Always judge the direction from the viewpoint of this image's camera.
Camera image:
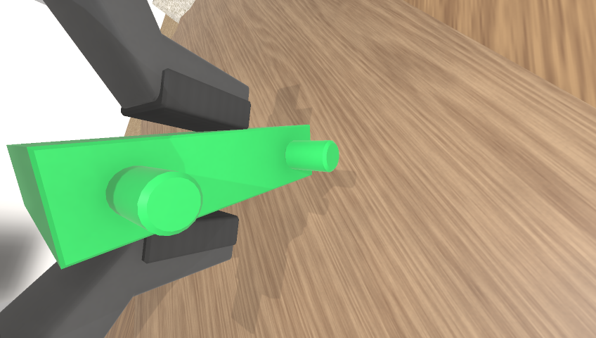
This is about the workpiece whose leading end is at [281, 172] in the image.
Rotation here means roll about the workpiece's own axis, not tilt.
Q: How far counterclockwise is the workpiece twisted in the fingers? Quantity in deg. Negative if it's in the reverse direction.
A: 15.4
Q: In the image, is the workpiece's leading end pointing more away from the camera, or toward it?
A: toward
